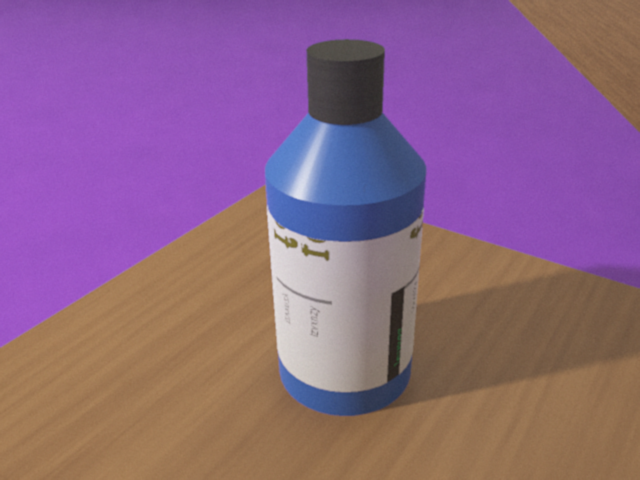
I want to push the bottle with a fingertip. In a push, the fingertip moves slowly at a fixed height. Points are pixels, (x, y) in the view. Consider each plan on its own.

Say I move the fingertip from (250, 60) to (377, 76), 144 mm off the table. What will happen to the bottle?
It starts to tip over.

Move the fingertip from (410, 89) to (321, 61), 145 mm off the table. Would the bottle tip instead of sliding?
Yes.
